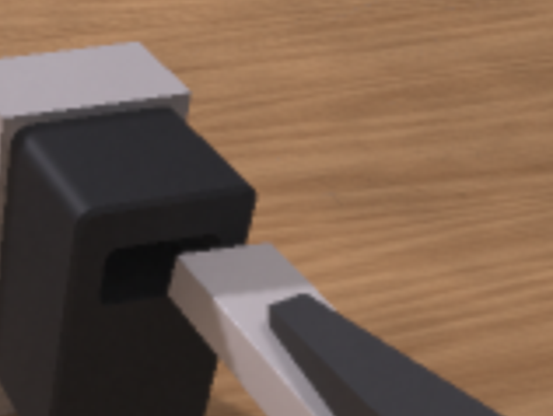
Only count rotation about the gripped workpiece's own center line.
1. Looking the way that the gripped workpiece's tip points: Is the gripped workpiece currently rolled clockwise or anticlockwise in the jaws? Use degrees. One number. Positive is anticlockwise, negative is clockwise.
-14

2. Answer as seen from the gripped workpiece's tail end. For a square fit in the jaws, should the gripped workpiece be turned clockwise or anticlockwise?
anticlockwise

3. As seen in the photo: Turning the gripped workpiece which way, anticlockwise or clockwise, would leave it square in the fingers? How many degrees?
14 degrees anticlockwise
